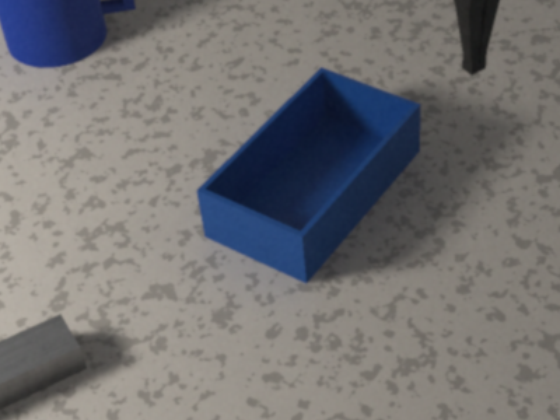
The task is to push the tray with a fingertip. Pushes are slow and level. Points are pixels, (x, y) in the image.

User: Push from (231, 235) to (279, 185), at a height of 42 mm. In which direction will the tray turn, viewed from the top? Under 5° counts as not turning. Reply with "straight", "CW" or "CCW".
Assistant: straight
